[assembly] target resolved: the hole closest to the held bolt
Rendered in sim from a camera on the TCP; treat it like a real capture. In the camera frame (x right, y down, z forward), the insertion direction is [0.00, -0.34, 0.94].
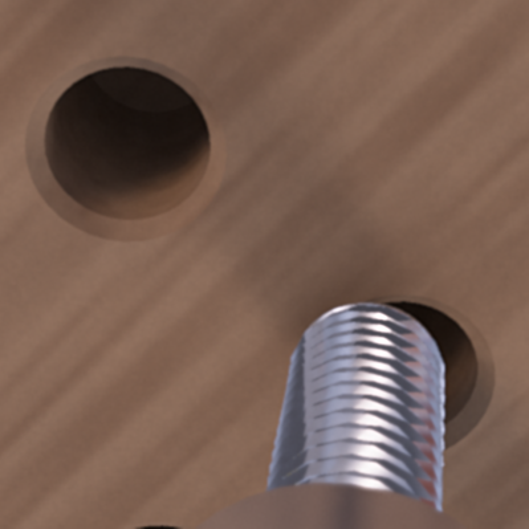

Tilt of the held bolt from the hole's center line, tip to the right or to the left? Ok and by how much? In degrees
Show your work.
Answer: Tip at (367, 367)
20 mm back along its center line: (356, 473)
If it were straight, that would be at (376, 482)
The difference has a component of 18.6 px to the left
At about 10.92 px/mm, that's 18.6 / 10.92 = 1.7 mm
Its back end leans asin(1.7 / 20) = 5° that way, so its tip points to the right
Answer: 5 degrees right

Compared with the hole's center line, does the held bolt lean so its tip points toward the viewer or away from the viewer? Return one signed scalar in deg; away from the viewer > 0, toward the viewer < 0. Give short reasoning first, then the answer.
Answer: If it were straight, the held bolt would be seen about 31° from end-on
It's seen about 28° from end-on
Its back end leans 31 - 28 = 3° toward the viewer, so its tip points away from the viewer
Answer: 3

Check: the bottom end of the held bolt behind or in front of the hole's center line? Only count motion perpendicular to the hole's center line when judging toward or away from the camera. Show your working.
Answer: Tip at (367, 367), hole at (399, 379)
Gap along the axis ≈ 3.9 mm
Pushed straight in, it lands at (366, 348)
Its miss has a component of 33.9 px toward the viewer
Scale that way ≈ 8.21 px/mm
Offset = 33.9 / 8.21 = 4.1 mm
Answer: in front
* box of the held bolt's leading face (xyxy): [298, 304, 437, 429]
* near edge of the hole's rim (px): (393, 309)
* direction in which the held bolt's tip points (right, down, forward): [0.09, -0.29, 0.95]
